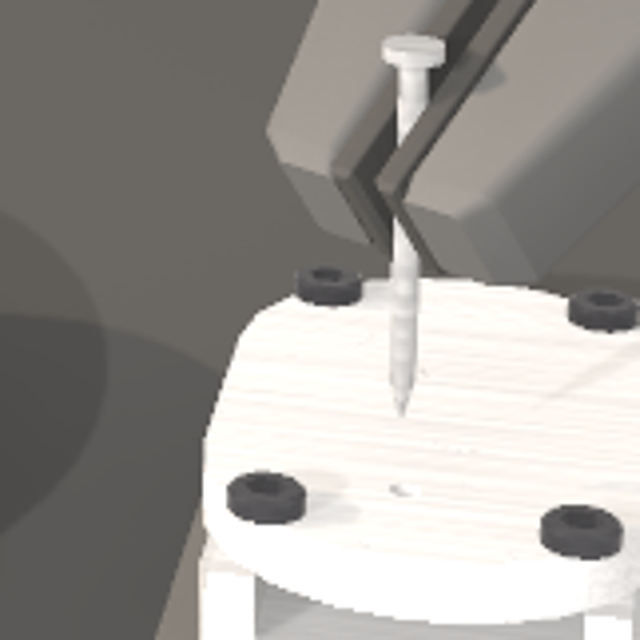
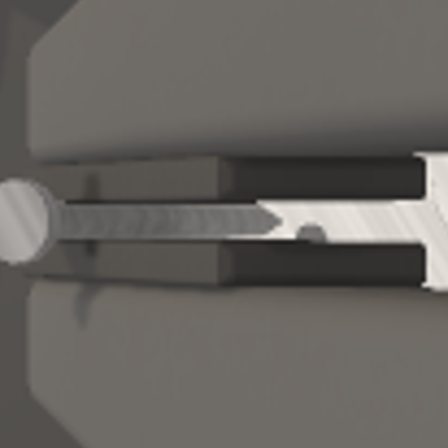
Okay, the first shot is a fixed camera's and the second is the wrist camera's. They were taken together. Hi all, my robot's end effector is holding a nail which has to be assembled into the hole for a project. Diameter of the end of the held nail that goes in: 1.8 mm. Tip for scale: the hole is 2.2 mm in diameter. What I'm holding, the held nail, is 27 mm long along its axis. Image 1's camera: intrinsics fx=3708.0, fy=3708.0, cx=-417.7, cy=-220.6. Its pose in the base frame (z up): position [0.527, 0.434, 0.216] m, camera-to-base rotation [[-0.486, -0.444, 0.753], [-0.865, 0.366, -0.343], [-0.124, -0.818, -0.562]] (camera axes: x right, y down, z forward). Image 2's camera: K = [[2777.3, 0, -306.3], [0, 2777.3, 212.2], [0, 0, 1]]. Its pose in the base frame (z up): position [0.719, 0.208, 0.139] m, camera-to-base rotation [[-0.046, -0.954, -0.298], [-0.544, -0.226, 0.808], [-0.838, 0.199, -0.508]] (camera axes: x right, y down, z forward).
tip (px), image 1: (400, 416)
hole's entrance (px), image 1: (405, 490)
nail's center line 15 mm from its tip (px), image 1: (408, 208)
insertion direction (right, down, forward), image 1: [0.02, 0.97, 0.24]
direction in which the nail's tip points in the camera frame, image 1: [0.02, 0.97, 0.24]
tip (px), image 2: (281, 221)
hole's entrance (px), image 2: (311, 242)
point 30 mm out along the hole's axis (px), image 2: (17, 245)
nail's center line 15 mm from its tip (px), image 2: (139, 221)
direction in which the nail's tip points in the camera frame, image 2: [0.65, 0.00, 0.76]
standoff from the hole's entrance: 5 mm
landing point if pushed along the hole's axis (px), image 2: (322, 221)
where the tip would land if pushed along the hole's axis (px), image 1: (398, 481)
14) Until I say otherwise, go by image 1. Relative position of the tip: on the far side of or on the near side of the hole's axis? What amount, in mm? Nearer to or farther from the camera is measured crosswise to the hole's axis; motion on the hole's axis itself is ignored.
far side, 1 mm
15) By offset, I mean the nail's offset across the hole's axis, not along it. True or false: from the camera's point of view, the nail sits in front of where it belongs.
False
